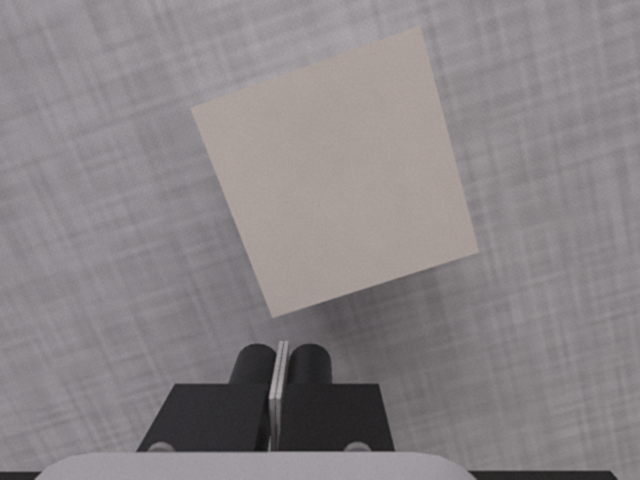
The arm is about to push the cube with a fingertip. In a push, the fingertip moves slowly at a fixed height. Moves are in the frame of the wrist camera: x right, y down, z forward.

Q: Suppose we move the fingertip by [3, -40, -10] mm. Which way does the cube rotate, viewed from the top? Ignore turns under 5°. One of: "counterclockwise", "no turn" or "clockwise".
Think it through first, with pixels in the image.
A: The push goes from [284, 365] to [292, 235].
In the image, it goes mostly up.
The center of mass is at [335, 172].
The push's line passes left of the center of mass.
Pushing up, left of the center of mass, turns it clockwise.
Answer: clockwise

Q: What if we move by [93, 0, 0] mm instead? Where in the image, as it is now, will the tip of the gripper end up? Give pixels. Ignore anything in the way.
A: [587, 365]

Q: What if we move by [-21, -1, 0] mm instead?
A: [214, 361]

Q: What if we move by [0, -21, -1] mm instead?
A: [284, 297]
